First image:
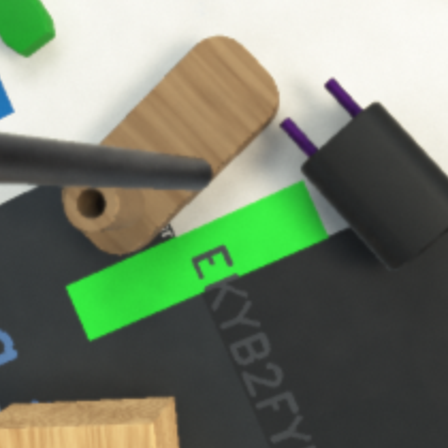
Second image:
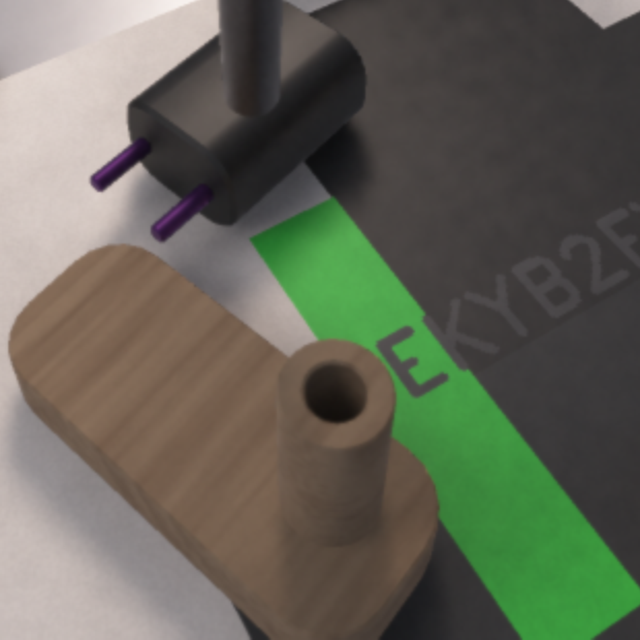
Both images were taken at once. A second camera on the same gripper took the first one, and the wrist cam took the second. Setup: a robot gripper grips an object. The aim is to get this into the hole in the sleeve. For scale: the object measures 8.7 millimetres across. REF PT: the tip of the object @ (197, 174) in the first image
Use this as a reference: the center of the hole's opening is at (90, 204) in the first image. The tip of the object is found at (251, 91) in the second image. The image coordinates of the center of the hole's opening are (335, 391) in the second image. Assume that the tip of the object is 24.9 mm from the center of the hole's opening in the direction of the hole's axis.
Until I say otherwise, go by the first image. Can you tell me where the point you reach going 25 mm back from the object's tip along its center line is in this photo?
(155, 170)
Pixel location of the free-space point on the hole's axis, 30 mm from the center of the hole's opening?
(57, 204)
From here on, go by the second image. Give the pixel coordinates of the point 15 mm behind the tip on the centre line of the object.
(250, 40)
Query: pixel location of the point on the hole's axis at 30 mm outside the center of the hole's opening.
(342, 277)
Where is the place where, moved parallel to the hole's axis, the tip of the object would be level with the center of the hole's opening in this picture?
(255, 190)
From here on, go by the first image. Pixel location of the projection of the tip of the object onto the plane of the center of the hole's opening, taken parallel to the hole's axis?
(211, 177)
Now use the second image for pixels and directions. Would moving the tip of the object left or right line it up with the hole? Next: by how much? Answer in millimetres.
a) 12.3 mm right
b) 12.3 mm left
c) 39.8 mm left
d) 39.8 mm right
a
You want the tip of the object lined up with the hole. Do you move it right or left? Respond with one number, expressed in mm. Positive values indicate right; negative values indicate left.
+12.3
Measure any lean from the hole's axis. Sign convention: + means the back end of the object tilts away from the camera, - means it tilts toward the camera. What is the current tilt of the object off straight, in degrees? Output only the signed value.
-13.5
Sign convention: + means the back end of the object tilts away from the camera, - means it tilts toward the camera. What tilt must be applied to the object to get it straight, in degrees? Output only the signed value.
+13.5
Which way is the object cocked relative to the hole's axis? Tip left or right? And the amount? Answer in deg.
Left, 1.6 degrees
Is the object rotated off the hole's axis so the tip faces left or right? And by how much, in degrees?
Left, 1.6 degrees
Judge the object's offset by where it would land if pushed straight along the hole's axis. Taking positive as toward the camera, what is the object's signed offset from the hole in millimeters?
-35.5 mm
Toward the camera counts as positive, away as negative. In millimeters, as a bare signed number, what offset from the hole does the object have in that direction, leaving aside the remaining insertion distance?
-35.5
